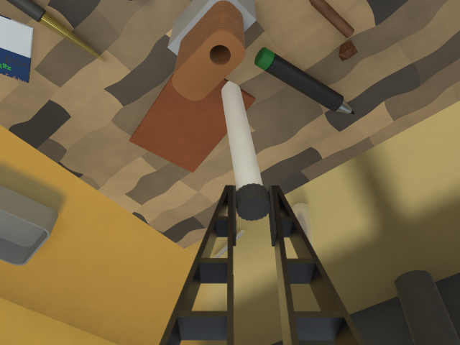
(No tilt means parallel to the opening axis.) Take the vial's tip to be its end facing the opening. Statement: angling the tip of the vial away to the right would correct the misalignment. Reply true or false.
true
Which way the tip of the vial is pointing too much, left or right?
It points too much to the left.
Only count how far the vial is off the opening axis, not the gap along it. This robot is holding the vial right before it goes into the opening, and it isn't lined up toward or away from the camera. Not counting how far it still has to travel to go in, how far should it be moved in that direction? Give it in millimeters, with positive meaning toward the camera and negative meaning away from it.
+13.5 mm
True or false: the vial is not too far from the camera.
False
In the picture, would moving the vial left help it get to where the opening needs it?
Yes
